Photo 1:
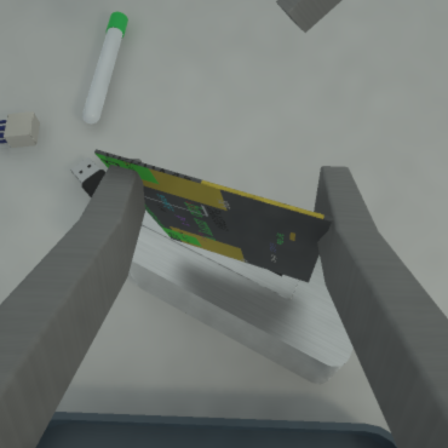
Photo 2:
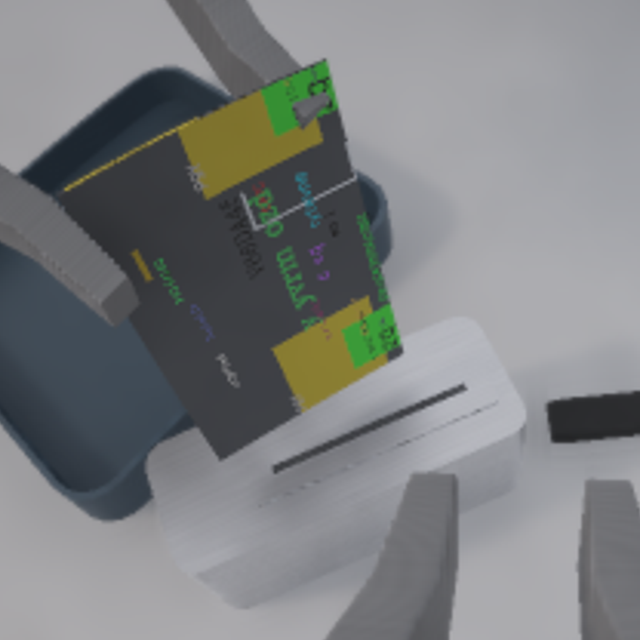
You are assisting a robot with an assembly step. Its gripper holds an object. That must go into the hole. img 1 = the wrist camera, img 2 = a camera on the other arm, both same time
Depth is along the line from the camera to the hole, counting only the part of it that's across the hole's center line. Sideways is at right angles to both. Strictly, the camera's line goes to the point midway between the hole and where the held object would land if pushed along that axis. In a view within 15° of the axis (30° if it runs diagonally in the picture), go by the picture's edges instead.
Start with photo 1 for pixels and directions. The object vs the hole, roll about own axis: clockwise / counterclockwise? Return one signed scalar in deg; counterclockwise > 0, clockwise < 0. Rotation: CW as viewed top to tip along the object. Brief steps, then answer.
Across its tip, its midline runs from (175, 238) to (305, 280)
Matched to the hole, that would run from (179, 229) to (301, 290)
So it's rolled about 9° counterclockwise
Answer: 9

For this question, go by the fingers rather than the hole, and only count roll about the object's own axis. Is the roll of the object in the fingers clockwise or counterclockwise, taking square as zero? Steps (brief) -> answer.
Across its tip, its midline runs from (175, 238) to (305, 280)
Square in the fingers, that would run from (170, 257) to (307, 260)
So it's rolled about 16° clockwise
Answer: clockwise

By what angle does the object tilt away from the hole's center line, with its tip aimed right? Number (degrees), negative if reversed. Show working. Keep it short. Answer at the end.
Tip at (238, 259)
50 mm back along its center line: (224, 225)
If it were straight, that would be at (237, 197)
The difference has a component of 15.0 px left
At about 3.52 px/mm, that's 15.0 / 3.52 = 4.3 mm
Its top leans asin(4.3 / 50) = 5° that way, so its tip points right
Answer: 5

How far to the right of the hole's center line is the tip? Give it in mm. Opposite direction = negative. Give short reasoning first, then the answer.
Tip at (238, 259), hole at (220, 243)
Gap along the axis ≈ 11.3 mm
Pushed straight in, it lands at (238, 269)
Its miss has a component of 16.5 px right
Scale that way ≈ 2.5 px/mm
Offset = 16.5 / 2.5 = 6.6 mm
Answer: 6.6

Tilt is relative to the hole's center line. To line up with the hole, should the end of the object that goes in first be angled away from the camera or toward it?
toward

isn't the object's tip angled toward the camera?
no

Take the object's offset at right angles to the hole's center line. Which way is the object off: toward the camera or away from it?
Toward the camera, 11.2 mm.

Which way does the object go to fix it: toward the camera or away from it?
Away from the camera, 11.2 mm.
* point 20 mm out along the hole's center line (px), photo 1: (218, 222)
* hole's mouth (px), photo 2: (369, 427)
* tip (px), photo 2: (312, 406)
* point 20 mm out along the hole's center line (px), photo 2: (357, 392)
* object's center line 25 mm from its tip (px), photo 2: (283, 341)
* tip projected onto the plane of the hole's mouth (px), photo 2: (321, 425)

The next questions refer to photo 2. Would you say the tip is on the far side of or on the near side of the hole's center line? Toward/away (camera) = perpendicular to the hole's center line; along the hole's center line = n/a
far side

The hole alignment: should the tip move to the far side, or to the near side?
near side
